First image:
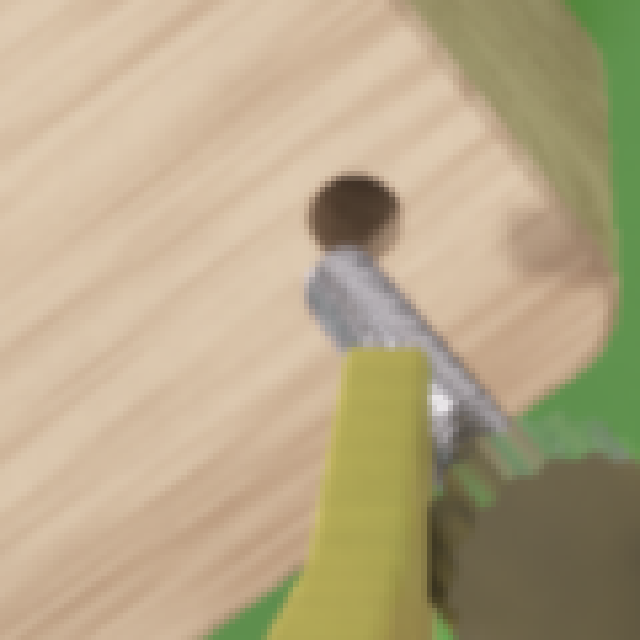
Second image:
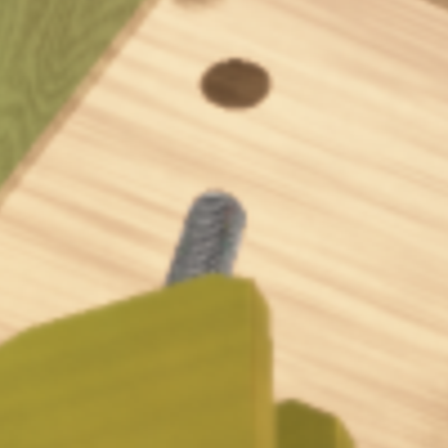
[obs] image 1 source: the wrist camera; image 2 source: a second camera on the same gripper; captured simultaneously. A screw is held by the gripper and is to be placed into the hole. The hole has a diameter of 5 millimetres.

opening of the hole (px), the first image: [355, 219]
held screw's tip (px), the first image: [342, 286]
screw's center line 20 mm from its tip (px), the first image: [479, 458]
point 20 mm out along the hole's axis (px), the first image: [322, 378]
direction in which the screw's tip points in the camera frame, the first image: [-0.36, -0.16, 0.92]
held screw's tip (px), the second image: [218, 215]
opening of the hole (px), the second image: [235, 84]
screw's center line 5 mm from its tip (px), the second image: [206, 252]
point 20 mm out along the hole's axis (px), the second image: [235, 307]
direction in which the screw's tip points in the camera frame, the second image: [0.17, -0.37, 0.91]
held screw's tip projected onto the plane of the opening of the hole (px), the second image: [219, 86]
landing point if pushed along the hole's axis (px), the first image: [360, 198]
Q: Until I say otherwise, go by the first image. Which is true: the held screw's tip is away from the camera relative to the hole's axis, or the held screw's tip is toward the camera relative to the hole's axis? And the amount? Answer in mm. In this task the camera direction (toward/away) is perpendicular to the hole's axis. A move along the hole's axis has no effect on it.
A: toward, 1 mm
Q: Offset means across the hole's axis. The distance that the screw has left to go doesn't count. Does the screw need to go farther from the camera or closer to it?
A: Farther from the camera, by 1 mm.
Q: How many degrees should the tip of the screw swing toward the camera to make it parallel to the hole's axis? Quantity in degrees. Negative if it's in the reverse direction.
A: 4.9
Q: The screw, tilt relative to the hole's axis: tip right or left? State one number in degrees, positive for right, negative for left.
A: -19.8
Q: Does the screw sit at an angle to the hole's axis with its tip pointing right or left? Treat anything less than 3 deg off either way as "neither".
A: left
